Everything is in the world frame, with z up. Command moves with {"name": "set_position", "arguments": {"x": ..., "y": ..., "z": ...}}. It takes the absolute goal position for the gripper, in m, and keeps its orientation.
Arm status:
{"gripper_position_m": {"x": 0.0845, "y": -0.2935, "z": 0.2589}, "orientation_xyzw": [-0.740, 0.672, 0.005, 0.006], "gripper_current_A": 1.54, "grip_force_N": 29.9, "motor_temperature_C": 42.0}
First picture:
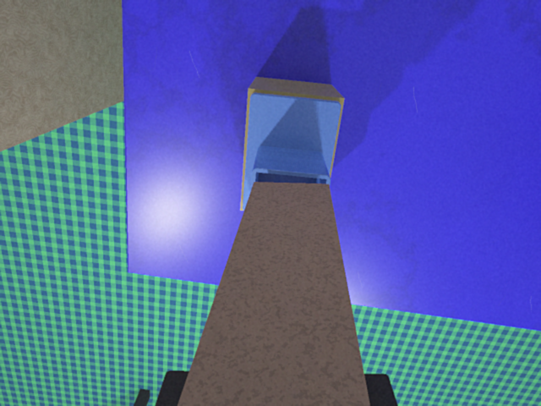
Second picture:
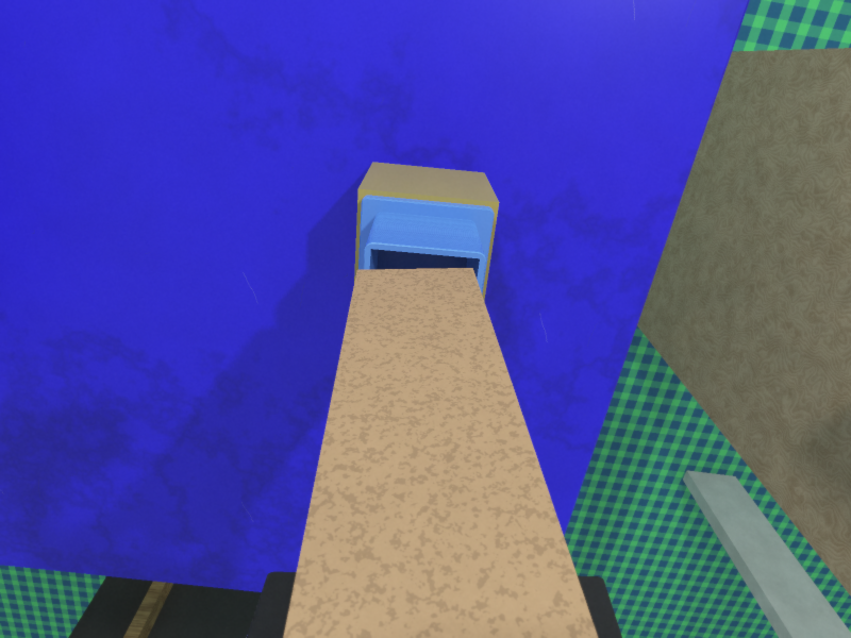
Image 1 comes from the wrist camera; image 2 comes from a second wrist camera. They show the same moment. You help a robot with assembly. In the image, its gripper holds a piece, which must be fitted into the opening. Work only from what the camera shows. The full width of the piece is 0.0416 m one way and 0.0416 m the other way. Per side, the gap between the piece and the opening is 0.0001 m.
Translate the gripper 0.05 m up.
{"name": "set_position", "arguments": {"x": 0.0845, "y": -0.2935, "z": 0.3089}}
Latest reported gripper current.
1.54 A
